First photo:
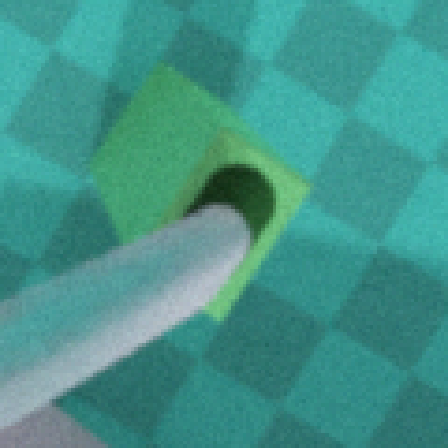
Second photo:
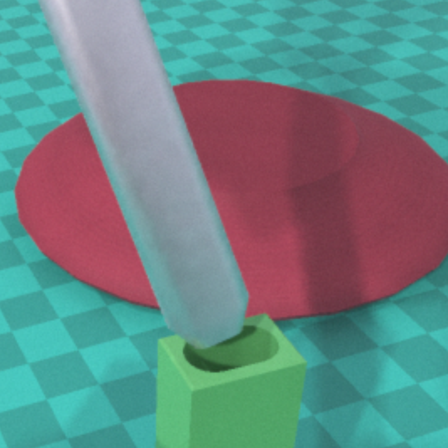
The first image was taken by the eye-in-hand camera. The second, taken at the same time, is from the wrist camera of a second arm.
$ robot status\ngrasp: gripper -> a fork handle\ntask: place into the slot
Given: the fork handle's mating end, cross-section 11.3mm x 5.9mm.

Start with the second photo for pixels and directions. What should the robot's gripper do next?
Tilt the fork handle's tail end 23° to the right and 14° toward the viewer, pivoting on its leading end. Twist it 2° anticlockwise, as seen from its tail end. Shift the fork handle 0.002 m to the right and 0.001 m away from the viewer. Then guide it straight in.
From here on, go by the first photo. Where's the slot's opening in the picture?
[222, 224]
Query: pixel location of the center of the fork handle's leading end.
[216, 251]
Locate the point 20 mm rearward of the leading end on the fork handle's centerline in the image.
[144, 290]
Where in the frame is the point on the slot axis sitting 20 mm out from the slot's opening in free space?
[255, 270]
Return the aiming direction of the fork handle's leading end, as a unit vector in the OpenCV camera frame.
[0.40, -0.05, 0.92]
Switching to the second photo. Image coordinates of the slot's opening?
[230, 348]
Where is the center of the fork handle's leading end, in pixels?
[217, 336]
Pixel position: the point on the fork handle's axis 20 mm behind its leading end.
[165, 200]
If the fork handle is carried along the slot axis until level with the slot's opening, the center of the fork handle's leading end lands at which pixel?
[216, 353]
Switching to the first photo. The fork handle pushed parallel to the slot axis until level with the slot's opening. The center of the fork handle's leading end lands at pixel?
[212, 245]
